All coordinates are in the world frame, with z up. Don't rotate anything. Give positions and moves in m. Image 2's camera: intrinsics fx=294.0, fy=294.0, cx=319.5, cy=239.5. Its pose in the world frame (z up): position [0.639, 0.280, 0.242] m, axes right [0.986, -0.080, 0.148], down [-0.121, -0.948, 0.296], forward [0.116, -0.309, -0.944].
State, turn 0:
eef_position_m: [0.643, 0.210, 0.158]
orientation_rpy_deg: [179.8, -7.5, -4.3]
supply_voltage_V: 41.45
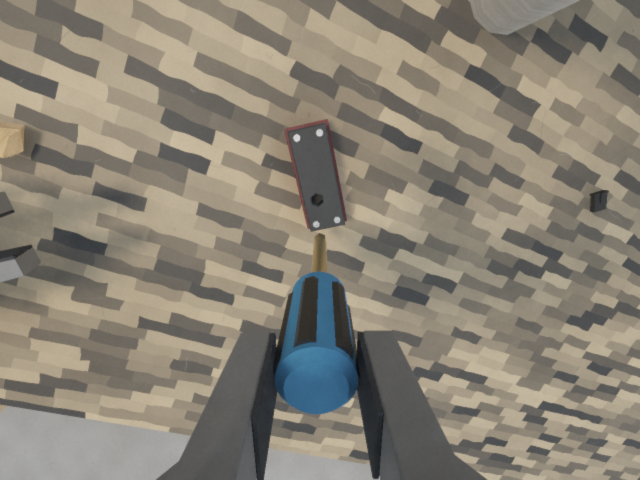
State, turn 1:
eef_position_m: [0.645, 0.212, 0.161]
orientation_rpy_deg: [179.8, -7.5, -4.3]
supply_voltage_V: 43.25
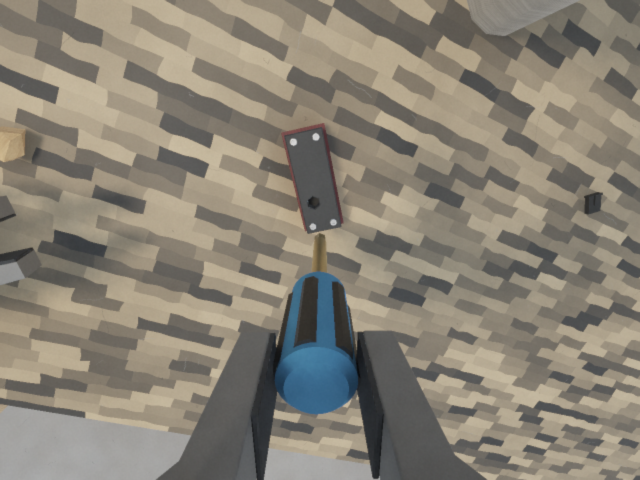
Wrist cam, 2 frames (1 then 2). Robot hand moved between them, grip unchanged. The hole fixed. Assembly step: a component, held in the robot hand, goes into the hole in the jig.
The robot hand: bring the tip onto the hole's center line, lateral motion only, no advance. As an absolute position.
[0.642, 0.236, 0.161]
